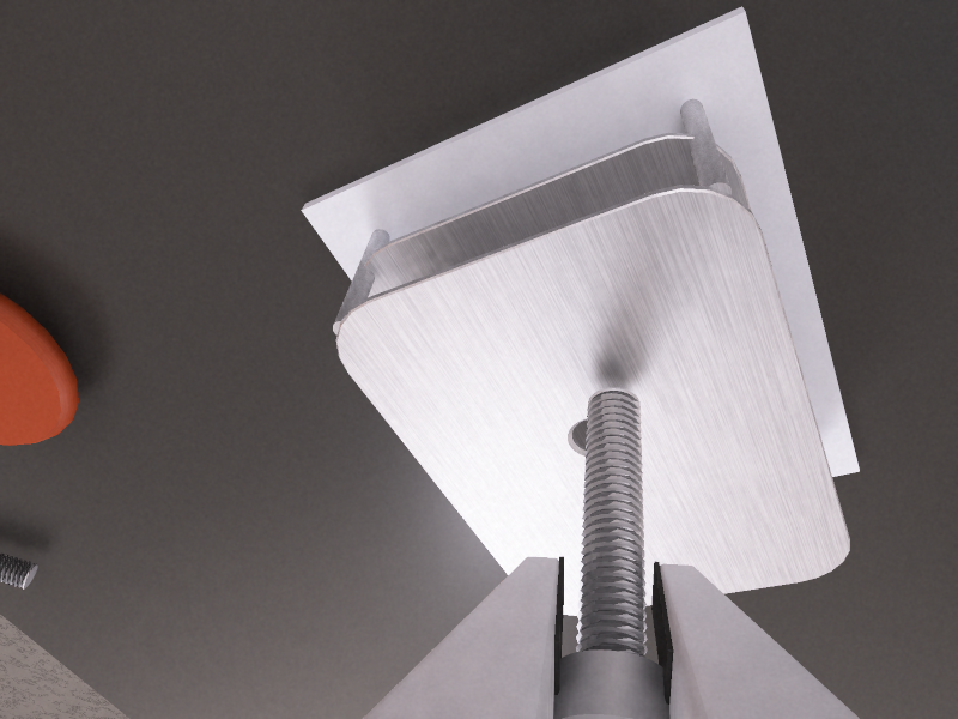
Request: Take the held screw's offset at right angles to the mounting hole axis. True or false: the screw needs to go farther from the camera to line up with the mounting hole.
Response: True

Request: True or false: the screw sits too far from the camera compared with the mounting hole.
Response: False

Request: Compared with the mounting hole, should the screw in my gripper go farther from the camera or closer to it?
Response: It should go farther from the camera.

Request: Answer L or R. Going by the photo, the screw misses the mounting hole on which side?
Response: R

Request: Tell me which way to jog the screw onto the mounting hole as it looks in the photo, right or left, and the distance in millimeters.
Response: Left, 4.1 millimeters

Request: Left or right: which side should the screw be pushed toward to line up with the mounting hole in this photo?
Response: left

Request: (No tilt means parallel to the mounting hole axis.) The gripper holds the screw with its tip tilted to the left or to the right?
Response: The tip is tilted to the right.

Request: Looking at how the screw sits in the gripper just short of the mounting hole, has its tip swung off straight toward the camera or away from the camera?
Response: Its tip has swung 4° toward the camera.

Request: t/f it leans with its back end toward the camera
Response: false

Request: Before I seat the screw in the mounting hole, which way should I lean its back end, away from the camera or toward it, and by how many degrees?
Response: Toward the camera, by 4 degrees.
